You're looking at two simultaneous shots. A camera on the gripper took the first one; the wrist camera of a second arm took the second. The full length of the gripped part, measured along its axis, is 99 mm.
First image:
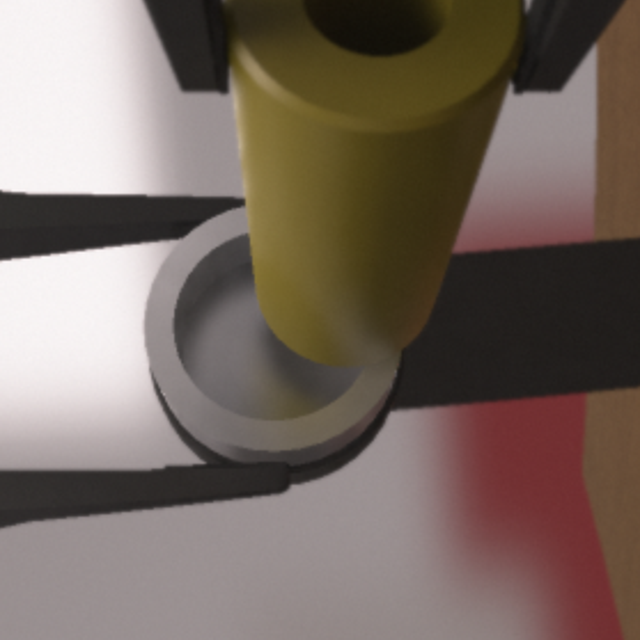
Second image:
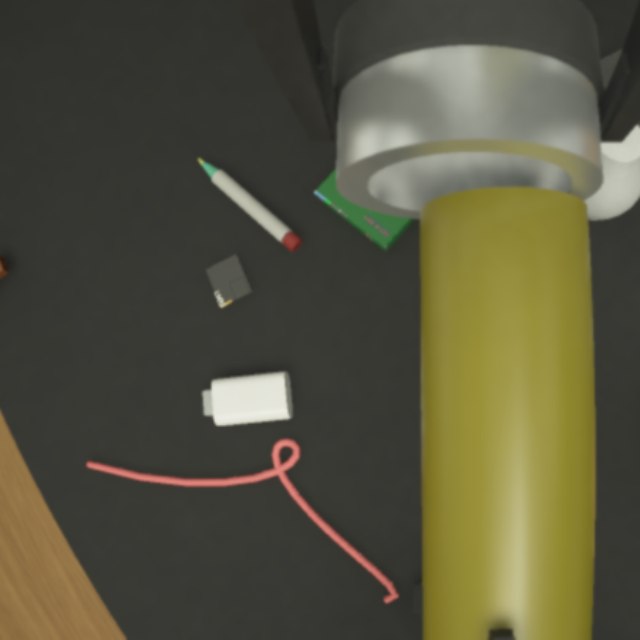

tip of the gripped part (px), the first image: [346, 280]
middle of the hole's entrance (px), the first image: [273, 322]
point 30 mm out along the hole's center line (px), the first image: [269, 268]
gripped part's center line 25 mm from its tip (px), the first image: [351, 232]
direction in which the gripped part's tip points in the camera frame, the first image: [-0.03, 0.32, 0.95]
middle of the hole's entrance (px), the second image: [470, 187]
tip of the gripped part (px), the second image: [504, 211]
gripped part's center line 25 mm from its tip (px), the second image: [507, 324]
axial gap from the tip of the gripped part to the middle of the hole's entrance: 1 mm
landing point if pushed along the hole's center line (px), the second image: [503, 208]
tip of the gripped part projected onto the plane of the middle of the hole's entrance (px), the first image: [345, 281]
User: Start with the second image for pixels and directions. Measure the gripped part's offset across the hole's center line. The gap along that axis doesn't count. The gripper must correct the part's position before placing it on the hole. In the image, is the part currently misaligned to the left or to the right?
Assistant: To the right
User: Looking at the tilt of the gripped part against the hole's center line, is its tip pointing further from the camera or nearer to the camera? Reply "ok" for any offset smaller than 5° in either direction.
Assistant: ok
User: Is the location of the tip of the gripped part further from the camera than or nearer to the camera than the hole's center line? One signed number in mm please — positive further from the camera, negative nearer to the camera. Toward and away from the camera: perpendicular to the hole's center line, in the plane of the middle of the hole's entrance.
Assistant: 16
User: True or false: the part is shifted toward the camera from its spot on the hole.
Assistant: False
